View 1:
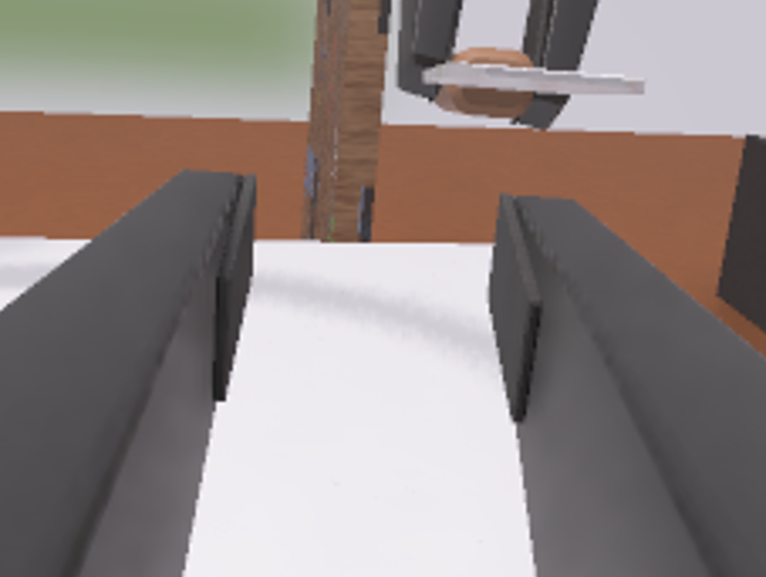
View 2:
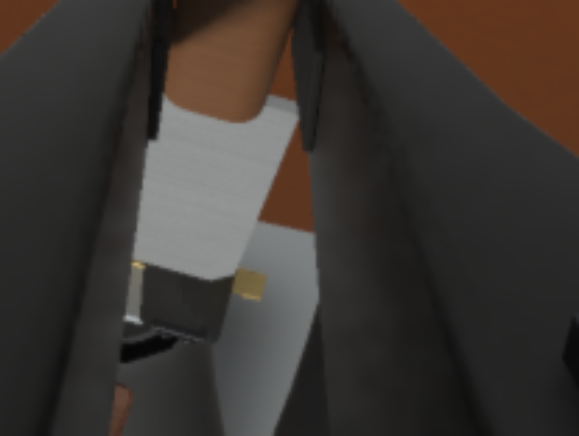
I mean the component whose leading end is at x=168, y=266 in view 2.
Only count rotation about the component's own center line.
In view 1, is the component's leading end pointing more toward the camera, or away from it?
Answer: toward

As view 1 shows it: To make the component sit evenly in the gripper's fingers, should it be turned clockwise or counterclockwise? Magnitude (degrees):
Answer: clockwise, 10.4 deg

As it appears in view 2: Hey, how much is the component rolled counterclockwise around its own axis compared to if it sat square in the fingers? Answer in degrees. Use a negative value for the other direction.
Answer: -10.4

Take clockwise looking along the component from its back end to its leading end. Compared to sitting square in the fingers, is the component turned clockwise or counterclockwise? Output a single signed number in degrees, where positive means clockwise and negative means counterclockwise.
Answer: 10.4

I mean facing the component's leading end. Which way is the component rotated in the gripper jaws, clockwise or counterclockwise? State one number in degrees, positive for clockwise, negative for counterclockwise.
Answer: -10.4
